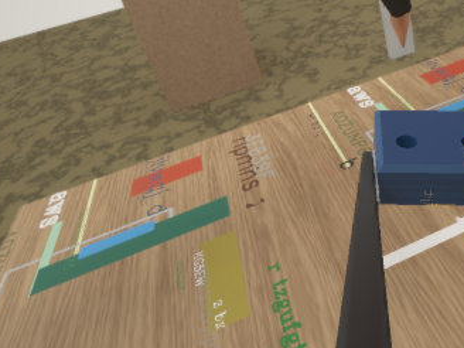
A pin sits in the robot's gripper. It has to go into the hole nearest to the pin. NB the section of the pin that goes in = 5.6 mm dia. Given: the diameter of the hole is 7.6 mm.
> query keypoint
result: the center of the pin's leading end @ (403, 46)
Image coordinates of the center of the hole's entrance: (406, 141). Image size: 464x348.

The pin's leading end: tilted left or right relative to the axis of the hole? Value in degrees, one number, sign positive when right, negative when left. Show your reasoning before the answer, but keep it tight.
Leading end at (403, 46)
10 mm back along its center line: (399, 17)
If it were straight, that would be at (405, 16)
The difference has a component of 5.5 px left
At about 3.36 px/mm, that's 5.5 / 3.36 = 1.6 mm
Its back end leans asin(1.6 / 10) = 9° that way, so its leading end points right
Final answer: 9
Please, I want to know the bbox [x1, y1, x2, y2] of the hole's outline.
[395, 135, 417, 148]
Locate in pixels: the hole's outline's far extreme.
(406, 135)
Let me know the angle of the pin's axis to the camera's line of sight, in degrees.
64 deg
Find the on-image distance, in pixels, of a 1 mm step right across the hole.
2.9
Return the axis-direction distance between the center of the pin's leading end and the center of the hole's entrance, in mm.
36.4 mm
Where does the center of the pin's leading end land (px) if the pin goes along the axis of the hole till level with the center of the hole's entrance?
(397, 141)
